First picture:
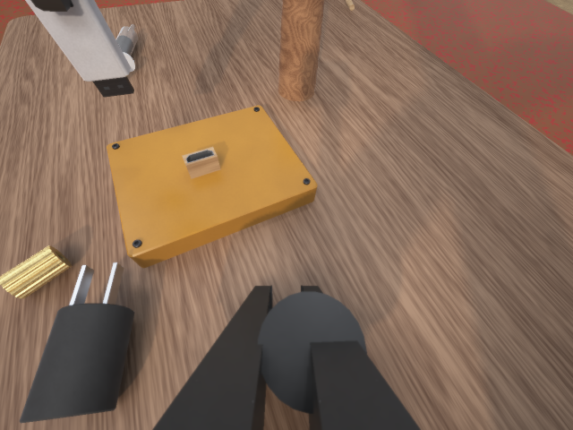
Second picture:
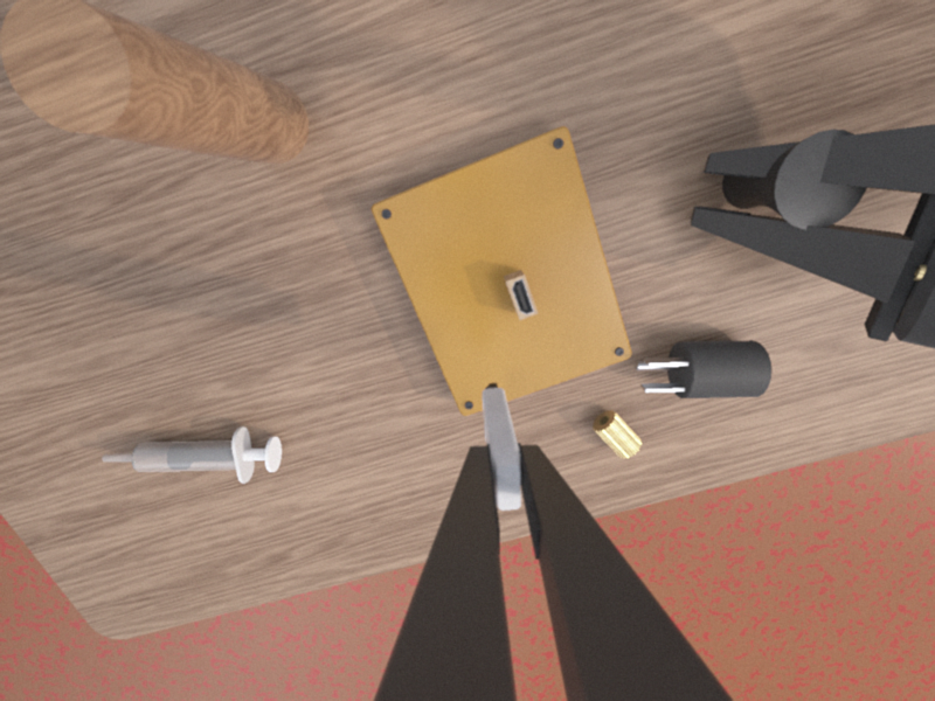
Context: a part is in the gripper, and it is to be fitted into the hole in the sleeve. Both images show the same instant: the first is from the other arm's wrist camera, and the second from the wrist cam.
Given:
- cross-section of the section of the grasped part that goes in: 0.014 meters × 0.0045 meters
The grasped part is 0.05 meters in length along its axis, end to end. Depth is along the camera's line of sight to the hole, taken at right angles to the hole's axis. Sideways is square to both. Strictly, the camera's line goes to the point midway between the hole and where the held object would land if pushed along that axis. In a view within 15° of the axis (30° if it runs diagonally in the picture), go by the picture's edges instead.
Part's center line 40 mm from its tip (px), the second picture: (504, 466)
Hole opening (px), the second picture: (522, 297)
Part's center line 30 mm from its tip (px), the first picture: (74, 20)

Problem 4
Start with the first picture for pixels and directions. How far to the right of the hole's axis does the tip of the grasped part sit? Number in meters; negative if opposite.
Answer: -0.024

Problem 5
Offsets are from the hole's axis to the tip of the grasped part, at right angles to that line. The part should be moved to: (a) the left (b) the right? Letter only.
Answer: b

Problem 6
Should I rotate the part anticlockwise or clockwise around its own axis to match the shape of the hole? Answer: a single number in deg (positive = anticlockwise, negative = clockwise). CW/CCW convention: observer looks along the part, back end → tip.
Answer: 17.0

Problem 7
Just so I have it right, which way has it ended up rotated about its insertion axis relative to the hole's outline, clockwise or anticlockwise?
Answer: Clockwise
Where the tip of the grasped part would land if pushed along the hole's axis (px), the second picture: (487, 369)
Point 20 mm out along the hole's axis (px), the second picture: (529, 310)
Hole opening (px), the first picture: (199, 155)
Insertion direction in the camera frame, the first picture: [-0.04, 0.55, 0.84]
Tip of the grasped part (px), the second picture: (491, 398)
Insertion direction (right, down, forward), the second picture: [-0.02, -0.35, 0.94]
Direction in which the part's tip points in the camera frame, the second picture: [-0.05, -0.42, 0.91]

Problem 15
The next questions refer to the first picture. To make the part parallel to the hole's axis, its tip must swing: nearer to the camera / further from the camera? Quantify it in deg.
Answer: 0.0°

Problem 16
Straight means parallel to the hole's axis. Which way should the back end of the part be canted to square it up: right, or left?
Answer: It should be canted right.

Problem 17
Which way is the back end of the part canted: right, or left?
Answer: It's canted left.

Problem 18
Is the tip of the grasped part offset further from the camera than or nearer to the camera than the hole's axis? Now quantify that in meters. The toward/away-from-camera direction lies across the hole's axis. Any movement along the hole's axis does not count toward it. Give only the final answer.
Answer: Further, 0.025 m
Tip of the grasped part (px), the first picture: (119, 92)
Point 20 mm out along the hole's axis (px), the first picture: (190, 125)
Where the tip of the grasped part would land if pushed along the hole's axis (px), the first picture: (144, 140)

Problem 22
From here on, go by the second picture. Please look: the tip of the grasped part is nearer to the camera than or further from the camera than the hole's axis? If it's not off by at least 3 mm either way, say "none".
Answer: Further
